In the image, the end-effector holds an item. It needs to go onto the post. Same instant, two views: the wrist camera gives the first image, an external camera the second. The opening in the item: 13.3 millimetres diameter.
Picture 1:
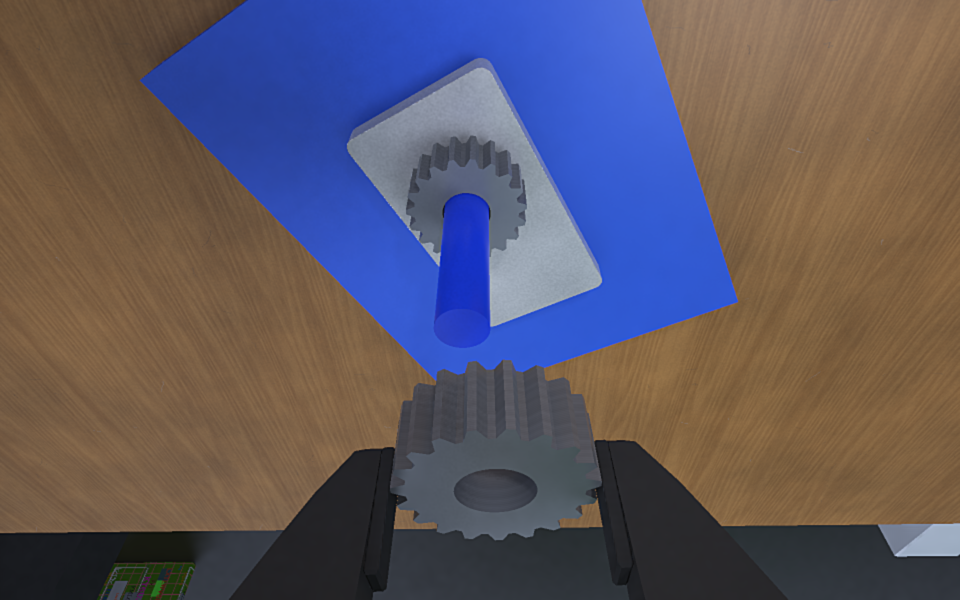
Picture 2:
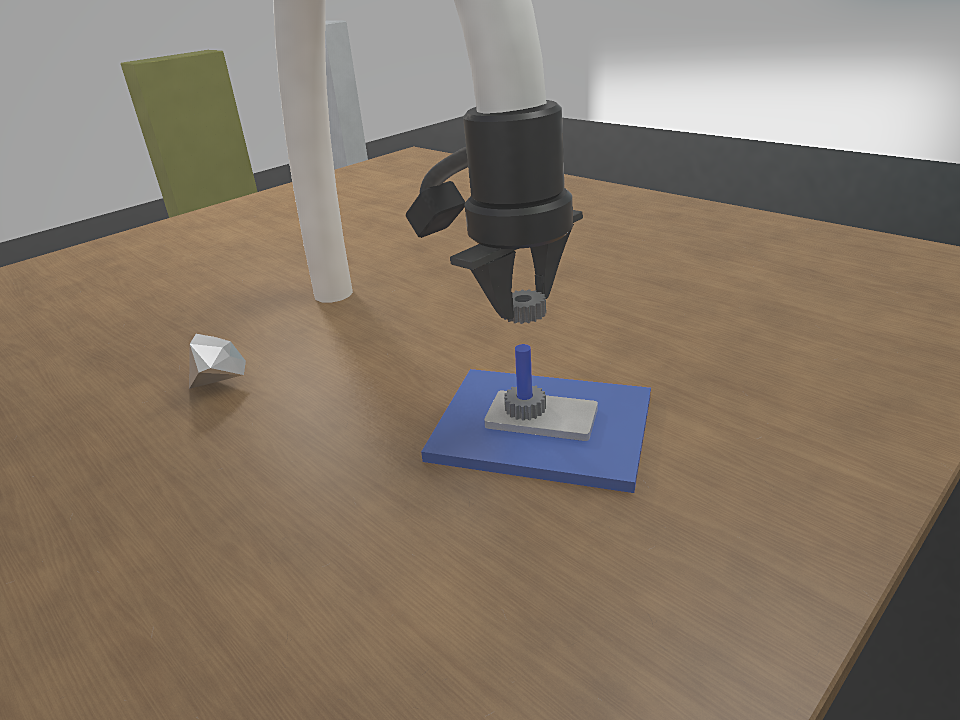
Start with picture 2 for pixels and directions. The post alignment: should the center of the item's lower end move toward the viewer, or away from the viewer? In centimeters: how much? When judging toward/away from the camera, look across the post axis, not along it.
toward, 0.67 cm

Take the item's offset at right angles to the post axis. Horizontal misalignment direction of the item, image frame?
right

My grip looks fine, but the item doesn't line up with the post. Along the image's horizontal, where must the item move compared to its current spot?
To the left of it.

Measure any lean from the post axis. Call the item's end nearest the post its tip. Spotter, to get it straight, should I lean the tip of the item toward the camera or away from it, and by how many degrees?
Away from the camera, 1.9°

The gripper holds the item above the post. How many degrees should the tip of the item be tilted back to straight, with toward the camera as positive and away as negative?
-1.9°

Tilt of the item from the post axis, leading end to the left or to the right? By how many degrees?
right, 1.3 deg
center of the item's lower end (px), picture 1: [493, 423]
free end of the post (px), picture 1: [462, 329]
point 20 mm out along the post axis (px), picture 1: [459, 406]
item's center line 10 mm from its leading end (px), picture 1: [495, 474]
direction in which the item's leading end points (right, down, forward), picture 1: [-0.01, -0.65, 0.76]
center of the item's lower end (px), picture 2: [524, 314]
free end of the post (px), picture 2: [522, 348]
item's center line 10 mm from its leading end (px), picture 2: [523, 302]
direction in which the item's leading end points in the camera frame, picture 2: [0.09, 0.87, 0.48]
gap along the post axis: 2.58 cm
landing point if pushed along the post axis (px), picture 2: [525, 343]
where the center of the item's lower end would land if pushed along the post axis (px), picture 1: [491, 319]

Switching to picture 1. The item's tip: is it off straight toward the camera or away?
Away, by 2.3°.
